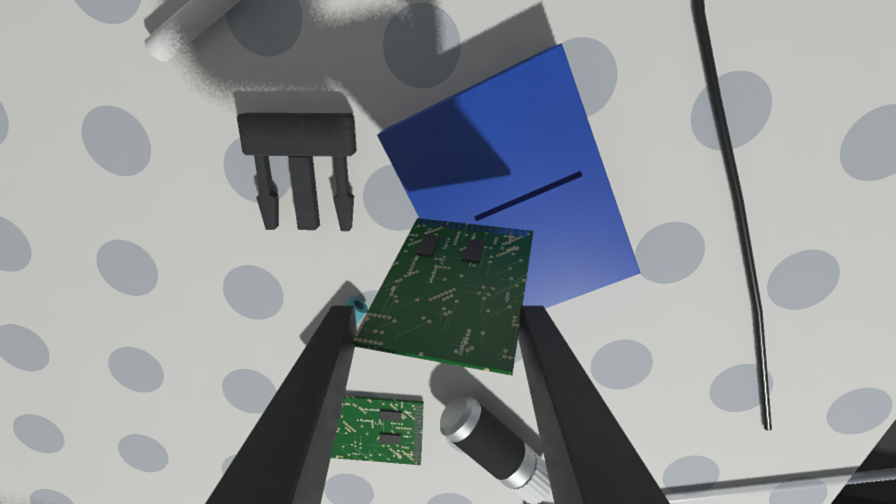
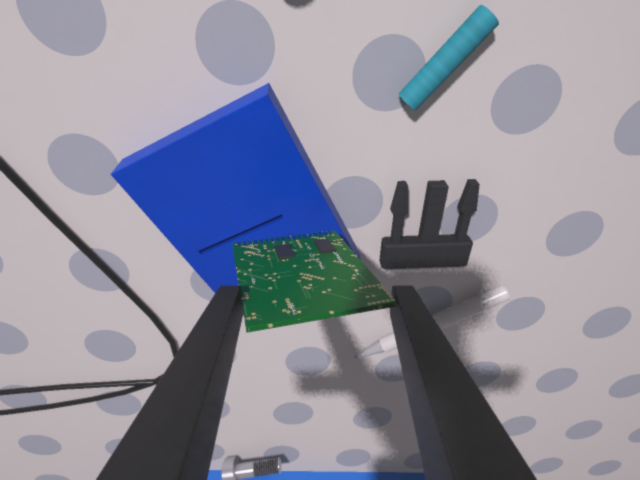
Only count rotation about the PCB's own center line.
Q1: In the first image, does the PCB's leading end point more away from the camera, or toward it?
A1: away
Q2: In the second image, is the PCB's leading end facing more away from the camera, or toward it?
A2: away
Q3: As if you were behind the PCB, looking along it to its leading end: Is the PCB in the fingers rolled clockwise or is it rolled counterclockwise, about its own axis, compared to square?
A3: counterclockwise
